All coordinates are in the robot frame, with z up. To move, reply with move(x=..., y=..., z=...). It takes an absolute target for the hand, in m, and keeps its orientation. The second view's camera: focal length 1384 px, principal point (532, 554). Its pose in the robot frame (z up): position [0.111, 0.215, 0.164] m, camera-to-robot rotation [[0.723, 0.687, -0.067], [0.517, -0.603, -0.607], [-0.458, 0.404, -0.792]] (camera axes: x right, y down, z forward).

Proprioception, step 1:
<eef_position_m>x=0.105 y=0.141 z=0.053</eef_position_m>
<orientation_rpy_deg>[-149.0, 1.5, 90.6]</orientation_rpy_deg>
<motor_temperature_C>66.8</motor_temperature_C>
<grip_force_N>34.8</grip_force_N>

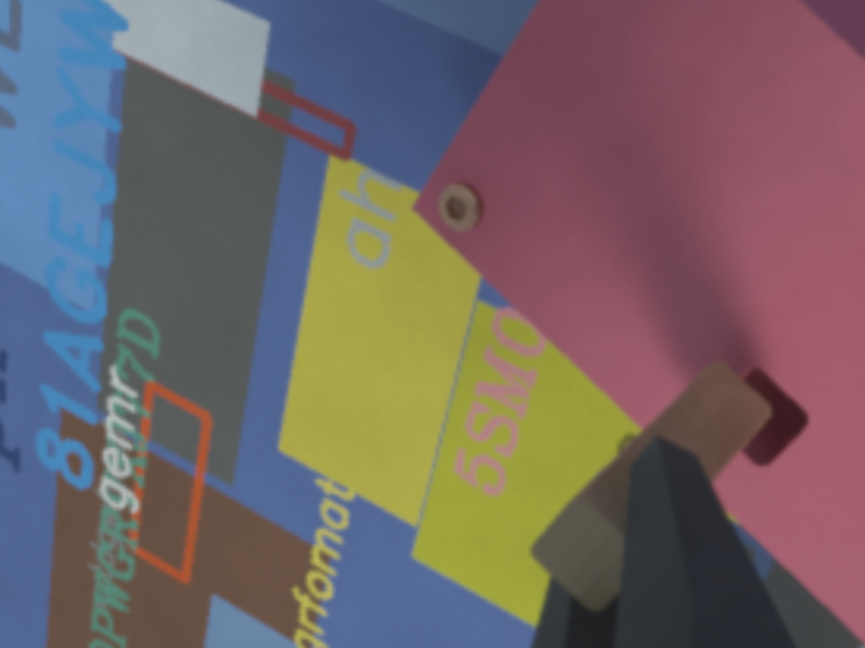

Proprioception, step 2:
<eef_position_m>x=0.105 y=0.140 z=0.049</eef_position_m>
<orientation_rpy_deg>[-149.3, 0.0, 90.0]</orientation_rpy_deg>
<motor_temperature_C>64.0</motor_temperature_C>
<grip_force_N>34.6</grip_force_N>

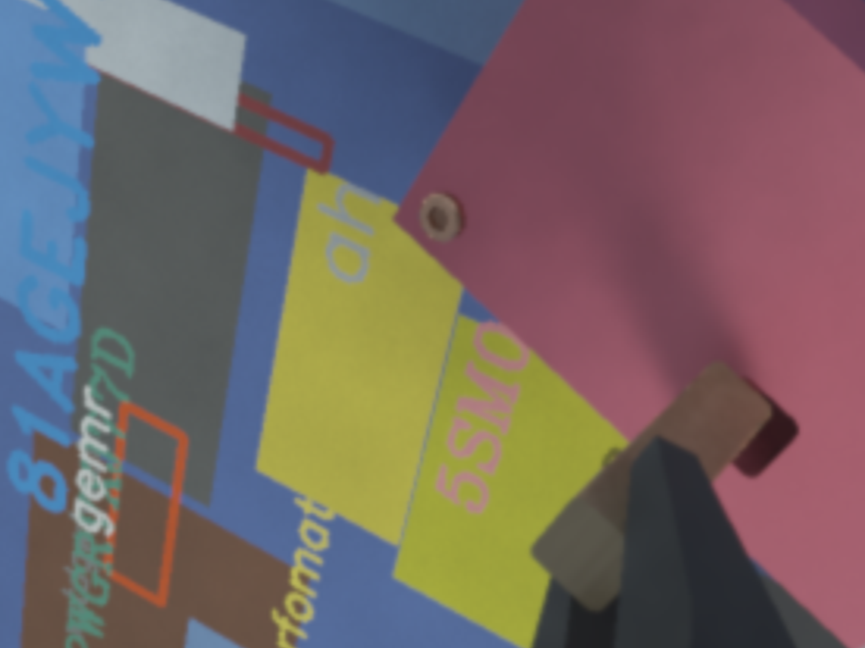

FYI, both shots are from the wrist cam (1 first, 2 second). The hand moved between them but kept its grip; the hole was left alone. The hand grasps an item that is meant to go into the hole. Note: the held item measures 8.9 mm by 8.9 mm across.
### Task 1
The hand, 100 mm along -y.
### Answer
move(x=0.105, y=0.040, z=0.049)
